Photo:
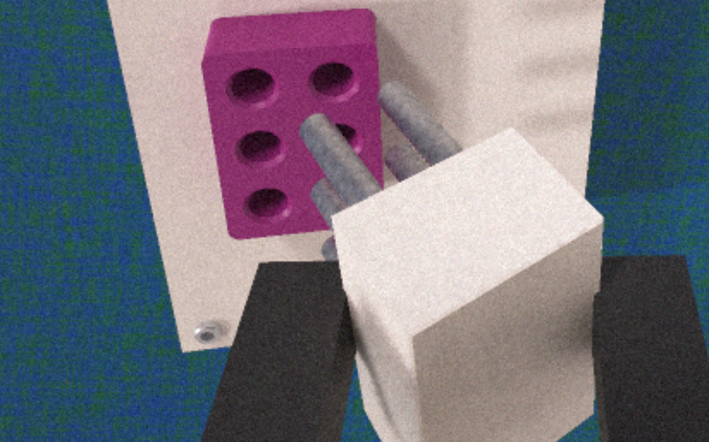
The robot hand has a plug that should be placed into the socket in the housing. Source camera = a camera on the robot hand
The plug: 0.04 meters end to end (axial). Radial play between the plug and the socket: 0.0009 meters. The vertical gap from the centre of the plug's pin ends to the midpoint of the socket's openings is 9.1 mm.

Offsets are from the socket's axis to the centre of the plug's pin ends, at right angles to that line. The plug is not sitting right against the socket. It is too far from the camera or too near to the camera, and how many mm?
Too near to the camera, by 2.6 mm.
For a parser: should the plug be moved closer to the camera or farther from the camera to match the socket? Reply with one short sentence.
It should be moved farther from the camera.
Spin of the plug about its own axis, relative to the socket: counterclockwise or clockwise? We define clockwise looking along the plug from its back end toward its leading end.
Counterclockwise
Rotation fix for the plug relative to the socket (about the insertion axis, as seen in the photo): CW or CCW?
CW
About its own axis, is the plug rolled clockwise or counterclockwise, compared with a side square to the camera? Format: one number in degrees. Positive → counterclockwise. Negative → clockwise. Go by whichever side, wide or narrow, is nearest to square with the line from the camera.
-20
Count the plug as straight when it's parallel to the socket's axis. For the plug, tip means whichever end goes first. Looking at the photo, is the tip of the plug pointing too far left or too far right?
It's pointing too far left.
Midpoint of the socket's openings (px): (299, 146)
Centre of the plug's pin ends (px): (362, 171)
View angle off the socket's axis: 41°
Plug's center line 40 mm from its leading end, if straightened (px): (371, 432)
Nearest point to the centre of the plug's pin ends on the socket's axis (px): (297, 188)
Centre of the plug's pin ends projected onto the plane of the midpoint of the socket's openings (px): (361, 131)
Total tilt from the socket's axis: 24°
